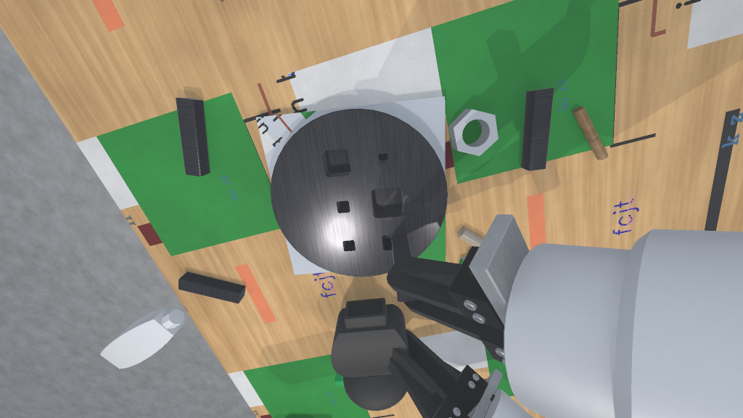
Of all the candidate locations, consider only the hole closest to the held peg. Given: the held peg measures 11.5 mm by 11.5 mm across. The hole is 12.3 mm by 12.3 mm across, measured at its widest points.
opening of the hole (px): [390, 242]
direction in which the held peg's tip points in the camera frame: [0.01, -0.48, 0.88]

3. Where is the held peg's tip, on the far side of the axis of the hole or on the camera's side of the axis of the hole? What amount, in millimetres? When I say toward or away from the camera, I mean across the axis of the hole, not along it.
0 mm
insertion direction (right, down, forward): [0.02, -0.36, 0.93]

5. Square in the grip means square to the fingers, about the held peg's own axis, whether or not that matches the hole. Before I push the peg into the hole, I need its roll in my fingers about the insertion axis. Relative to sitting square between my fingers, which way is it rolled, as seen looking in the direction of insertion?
Clockwise

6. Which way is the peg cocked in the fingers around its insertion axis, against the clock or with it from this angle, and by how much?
With the clock, 27.4°

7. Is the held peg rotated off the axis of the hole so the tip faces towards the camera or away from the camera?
towards

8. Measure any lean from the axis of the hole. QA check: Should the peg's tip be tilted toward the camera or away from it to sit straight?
The tip should be tilted 7.3° away from the camera.
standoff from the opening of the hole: 1 mm
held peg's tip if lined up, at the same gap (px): [390, 243]
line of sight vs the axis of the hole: 28.4 deg
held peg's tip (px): [399, 241]
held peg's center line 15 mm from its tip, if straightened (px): [401, 252]
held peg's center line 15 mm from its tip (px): [401, 254]
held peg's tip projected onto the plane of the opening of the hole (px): [399, 240]
